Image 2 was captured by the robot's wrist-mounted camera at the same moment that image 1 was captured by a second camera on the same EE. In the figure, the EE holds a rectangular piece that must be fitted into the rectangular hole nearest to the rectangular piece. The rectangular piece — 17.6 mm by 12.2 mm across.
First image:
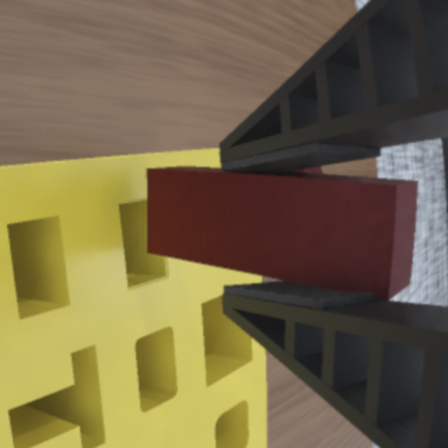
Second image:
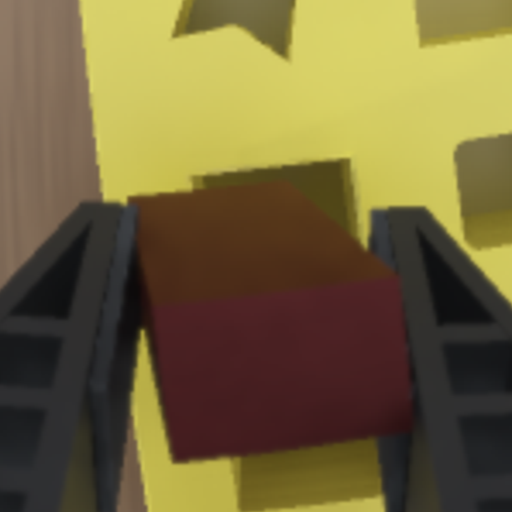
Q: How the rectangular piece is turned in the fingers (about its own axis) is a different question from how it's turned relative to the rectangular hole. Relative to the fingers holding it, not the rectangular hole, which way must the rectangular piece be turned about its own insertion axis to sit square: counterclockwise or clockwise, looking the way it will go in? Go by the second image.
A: Clockwise
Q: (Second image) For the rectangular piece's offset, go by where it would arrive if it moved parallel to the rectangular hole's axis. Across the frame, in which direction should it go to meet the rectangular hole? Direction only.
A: right
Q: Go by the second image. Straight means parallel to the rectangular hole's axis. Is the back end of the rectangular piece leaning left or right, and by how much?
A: Right, 8°
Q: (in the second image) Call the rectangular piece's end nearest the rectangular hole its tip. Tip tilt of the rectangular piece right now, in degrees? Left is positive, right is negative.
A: +8°
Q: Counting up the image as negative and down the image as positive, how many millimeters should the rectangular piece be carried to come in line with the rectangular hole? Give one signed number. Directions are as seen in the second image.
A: -1.1 mm
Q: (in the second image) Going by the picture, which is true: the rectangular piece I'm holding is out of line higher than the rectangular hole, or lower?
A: lower
